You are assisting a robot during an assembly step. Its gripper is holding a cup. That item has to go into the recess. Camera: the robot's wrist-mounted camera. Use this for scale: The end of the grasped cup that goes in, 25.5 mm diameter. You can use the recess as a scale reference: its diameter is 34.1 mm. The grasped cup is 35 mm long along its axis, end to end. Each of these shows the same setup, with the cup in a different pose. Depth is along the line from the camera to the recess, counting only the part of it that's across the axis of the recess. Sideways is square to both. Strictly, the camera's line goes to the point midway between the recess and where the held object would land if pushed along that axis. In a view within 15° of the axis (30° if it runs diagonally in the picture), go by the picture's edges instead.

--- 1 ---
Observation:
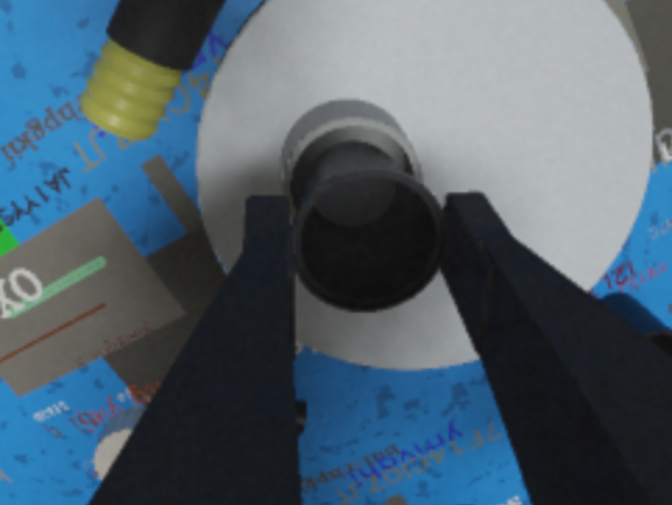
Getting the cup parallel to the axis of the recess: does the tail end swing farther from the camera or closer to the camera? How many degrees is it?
0.0°
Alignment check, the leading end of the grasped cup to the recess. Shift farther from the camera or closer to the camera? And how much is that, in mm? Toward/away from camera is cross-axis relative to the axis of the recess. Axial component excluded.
0.0 mm
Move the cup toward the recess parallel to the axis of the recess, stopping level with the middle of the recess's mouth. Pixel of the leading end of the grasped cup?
[352, 185]

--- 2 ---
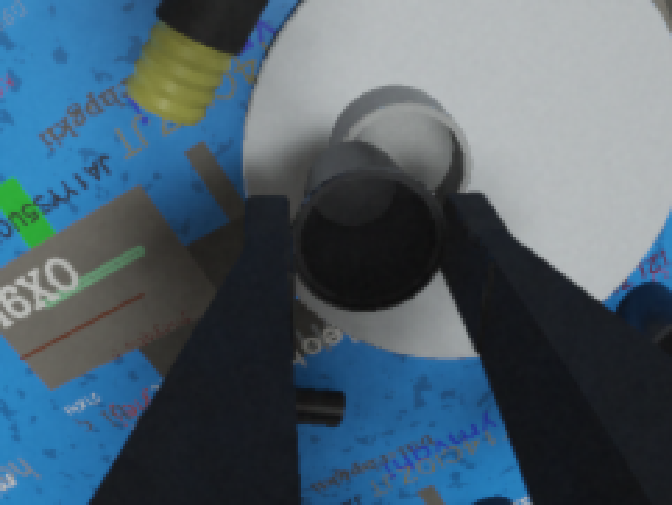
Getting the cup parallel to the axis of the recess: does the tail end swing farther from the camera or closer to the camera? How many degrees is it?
0.0°
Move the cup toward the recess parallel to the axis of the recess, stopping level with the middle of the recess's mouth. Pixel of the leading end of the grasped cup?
[352, 185]

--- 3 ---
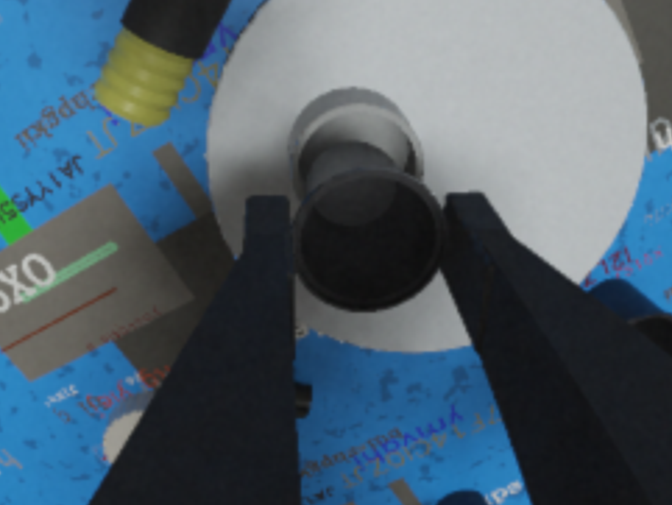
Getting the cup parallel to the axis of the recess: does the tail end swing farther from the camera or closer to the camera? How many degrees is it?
closer, 0.1°
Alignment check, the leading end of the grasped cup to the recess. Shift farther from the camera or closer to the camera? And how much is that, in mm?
closer, 0.3 mm
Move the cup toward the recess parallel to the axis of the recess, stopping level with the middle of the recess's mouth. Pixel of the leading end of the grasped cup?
[349, 173]
